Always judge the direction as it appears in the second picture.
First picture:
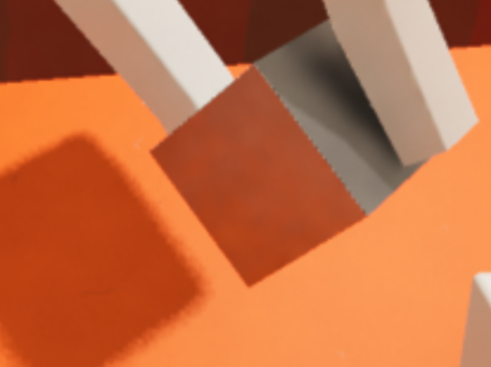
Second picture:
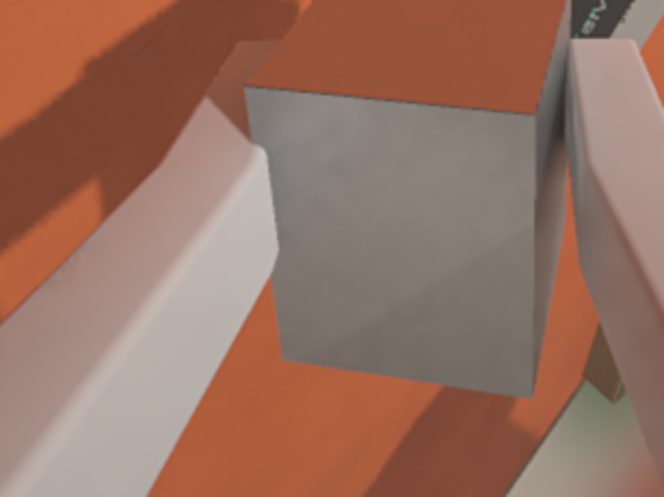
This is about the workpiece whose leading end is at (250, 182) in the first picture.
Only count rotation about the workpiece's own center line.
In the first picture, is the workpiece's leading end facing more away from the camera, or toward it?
toward
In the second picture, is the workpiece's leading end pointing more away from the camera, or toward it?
away
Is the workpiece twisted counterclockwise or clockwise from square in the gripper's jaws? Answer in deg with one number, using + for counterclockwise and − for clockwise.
-11
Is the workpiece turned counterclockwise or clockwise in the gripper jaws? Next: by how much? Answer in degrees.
11° clockwise
